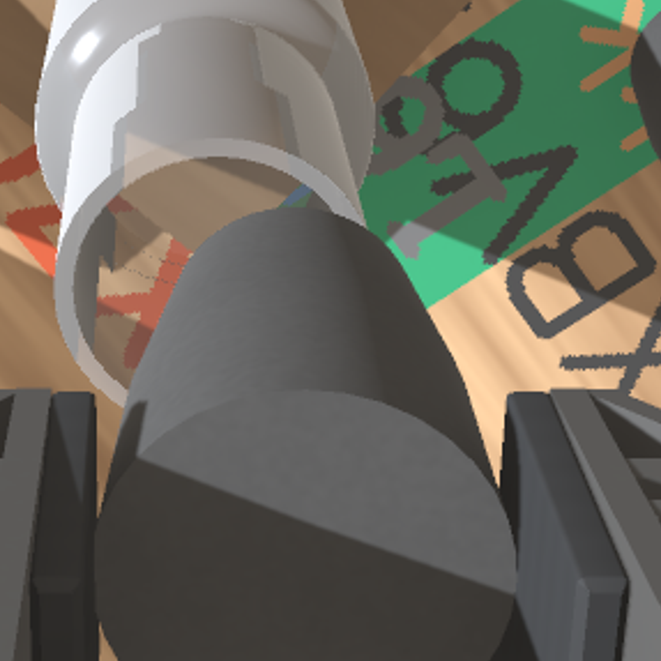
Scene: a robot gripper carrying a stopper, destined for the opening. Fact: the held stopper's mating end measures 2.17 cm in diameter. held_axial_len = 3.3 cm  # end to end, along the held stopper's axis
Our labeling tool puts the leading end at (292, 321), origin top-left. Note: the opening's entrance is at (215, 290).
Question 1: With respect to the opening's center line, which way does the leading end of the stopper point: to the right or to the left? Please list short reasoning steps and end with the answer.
Leading end at (292, 321)
30 mm back along its center line: (300, 550)
If it were straight, that would be at (328, 550)
The difference has a component of 27.6 px to the left
At about 18.05 px/mm, that's 27.6 / 18.05 = 1.5 mm
Its rear end leans asin(1.5 / 30) = 3° that way, so its leading end points to the right
Answer: Right
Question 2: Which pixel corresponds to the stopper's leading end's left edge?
(170, 332)
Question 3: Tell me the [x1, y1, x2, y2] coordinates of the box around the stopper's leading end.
[170, 207, 415, 429]
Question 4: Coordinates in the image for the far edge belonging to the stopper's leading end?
(303, 429)
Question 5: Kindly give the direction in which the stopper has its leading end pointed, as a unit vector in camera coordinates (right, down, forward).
[0.05, -0.39, 0.92]
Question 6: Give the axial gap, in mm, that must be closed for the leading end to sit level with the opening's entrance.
13.2 mm
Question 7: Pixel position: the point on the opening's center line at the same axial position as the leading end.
(220, 366)
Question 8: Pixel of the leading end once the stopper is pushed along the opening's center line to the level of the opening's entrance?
(281, 248)
